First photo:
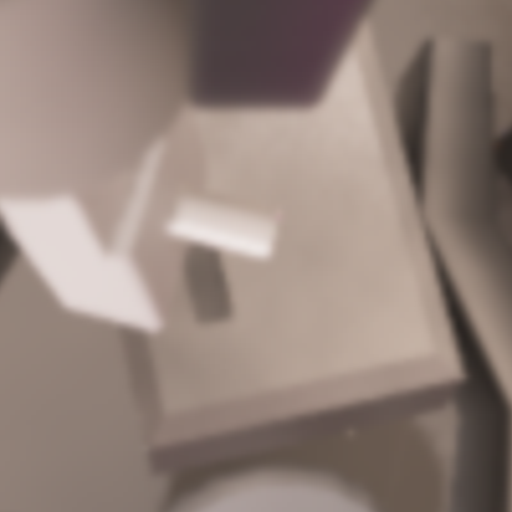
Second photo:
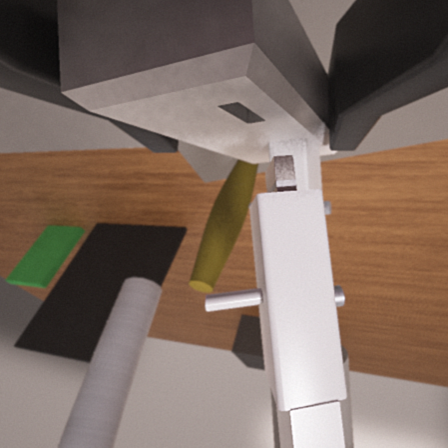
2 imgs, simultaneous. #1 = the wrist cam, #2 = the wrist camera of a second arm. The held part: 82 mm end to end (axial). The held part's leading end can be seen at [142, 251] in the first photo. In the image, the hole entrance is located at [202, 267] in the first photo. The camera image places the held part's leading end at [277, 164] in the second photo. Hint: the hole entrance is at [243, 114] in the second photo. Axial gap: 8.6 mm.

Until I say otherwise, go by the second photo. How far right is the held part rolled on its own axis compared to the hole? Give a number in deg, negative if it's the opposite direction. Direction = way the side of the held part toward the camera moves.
29
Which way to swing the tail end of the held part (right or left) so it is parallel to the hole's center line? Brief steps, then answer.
Tip at [277, 164]
30 mm back along its center line: [299, 368]
If it were straight, that would be at [289, 362]
The difference has a component of 8.5 px right
At about 6.78 px/mm, that's 8.5 / 6.78 = 1.3 mm
Its tail end leans asin(1.3 / 30) = 2° that way, so its tip points left
So: Left
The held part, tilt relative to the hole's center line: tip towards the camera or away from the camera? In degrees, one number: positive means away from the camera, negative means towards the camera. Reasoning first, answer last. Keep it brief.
If it were straight, the held part would be seen about 81° from end-on
It's seen about 76° from end-on
Its tail end leans 81 - 76 = 5° towards the camera, so its tip points away from the camera
So: 5
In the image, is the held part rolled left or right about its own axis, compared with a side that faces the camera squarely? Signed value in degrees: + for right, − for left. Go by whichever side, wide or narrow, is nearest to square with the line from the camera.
11
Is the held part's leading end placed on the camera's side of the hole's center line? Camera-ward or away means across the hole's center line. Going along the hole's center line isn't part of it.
Yes
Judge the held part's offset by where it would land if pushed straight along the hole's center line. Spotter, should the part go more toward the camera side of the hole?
No
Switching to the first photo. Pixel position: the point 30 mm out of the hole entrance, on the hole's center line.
[198, 146]
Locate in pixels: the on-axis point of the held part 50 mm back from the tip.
[54, 51]
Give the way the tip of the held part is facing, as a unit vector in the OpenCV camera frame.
[0.11, 0.11, 0.99]
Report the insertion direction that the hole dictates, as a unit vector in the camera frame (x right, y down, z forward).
[0.06, 0.19, 0.98]
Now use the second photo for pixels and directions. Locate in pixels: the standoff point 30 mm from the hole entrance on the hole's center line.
[254, 303]
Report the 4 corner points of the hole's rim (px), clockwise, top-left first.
[216, 105], [238, 101], [266, 120], [247, 123]
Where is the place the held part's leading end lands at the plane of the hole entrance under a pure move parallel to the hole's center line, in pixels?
[274, 108]
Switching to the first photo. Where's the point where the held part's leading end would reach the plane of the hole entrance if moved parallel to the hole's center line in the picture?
[146, 280]
